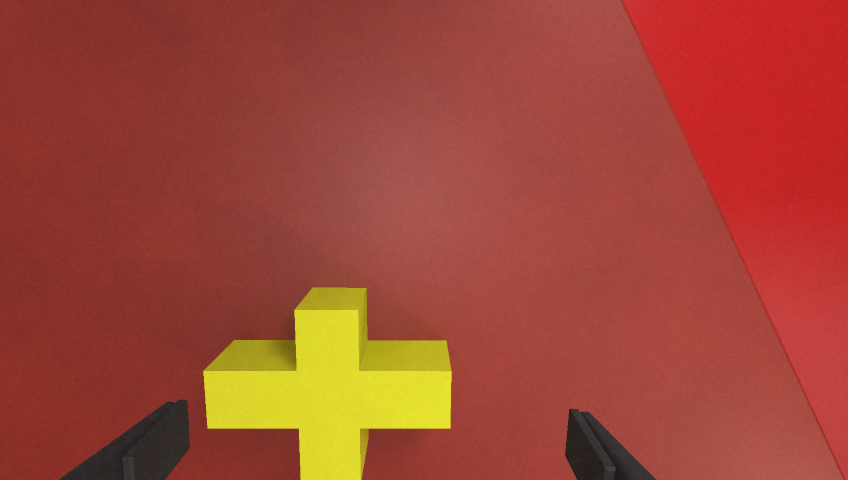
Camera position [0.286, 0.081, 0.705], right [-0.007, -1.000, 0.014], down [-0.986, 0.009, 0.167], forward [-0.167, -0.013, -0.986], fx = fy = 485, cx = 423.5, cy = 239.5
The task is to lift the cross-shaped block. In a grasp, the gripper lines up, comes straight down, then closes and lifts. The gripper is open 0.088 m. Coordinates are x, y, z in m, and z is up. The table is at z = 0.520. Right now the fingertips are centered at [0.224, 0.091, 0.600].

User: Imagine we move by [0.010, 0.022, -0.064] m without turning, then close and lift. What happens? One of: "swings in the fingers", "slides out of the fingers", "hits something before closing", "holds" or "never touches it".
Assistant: holds
